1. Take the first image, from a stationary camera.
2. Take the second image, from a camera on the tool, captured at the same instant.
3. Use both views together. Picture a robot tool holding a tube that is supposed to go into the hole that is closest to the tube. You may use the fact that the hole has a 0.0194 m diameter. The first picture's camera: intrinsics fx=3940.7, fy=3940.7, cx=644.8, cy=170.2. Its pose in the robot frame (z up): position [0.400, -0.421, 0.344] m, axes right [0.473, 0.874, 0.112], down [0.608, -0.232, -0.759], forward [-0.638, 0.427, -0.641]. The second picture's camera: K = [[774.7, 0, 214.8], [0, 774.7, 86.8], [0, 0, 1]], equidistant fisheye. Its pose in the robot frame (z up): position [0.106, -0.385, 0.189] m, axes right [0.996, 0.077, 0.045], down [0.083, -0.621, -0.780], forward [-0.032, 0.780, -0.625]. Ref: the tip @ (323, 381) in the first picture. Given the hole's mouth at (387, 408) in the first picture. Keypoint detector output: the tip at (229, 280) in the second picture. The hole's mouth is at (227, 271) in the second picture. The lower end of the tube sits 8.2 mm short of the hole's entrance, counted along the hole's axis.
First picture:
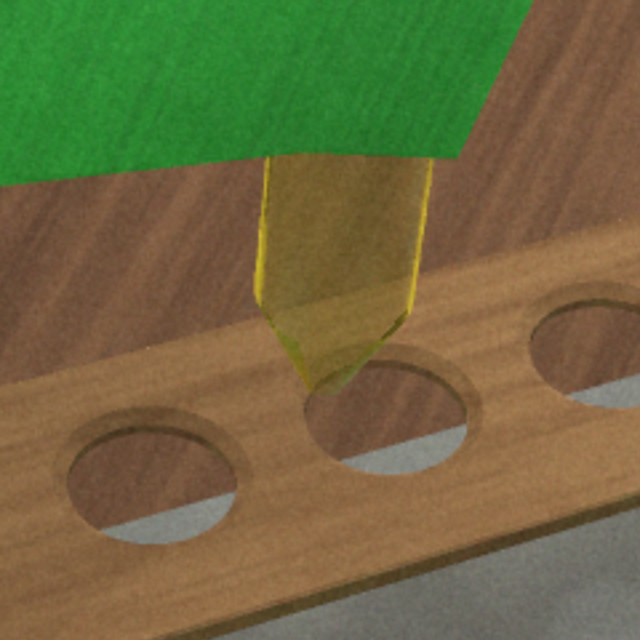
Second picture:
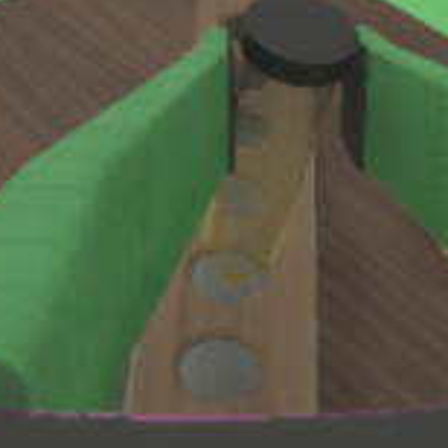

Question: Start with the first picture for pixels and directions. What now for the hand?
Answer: Tilt the tube's back end 6° away from the camera, pivoting on its tip. Move the tube 7.6 mm right and 5.0 mm away from the camera. Then push it straight in.
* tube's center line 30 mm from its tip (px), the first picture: (344, 206)
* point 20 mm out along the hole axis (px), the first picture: (399, 282)
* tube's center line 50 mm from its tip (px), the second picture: (269, 144)
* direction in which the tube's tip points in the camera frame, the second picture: [-0.15, 0.75, 0.65]
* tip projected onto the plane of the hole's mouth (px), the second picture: (227, 299)
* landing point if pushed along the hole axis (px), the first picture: (319, 432)
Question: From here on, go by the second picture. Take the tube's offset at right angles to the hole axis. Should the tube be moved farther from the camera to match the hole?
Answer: Yes
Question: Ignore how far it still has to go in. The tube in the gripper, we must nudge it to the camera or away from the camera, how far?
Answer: Away from the camera, 9.1 mm.
